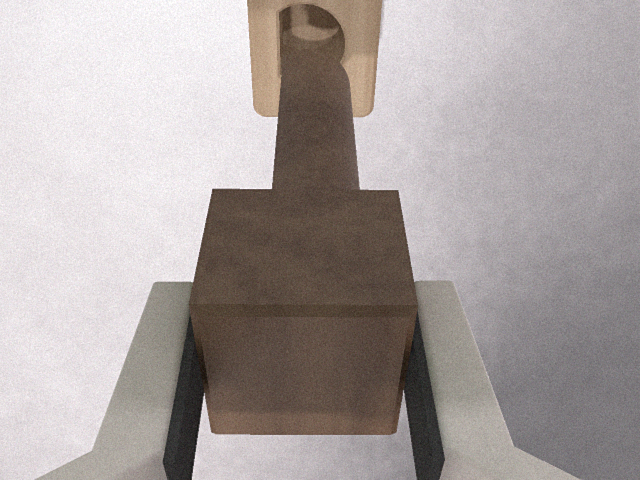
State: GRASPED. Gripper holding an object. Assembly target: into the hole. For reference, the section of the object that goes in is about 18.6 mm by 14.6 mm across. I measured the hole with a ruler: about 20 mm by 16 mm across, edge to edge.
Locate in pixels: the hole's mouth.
[304, 46]

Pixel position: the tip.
[307, 89]

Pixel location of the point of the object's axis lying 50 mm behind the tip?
[305, 237]

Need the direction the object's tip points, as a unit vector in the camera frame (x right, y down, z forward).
[-0.01, -0.65, 0.76]

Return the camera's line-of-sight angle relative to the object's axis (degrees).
27°

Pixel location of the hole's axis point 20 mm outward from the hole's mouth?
[304, 84]

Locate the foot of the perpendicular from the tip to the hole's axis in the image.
[304, 86]

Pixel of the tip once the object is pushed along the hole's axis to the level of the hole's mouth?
[307, 49]

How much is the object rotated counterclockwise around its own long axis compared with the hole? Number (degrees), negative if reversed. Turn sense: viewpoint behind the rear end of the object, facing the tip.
0

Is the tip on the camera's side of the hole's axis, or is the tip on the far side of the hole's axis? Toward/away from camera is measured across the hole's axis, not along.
far side

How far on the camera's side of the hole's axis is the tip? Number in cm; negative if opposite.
-0.1

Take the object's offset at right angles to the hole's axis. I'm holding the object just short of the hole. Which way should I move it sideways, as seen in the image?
Left.

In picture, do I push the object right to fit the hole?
No

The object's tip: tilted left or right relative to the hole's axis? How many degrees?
0°
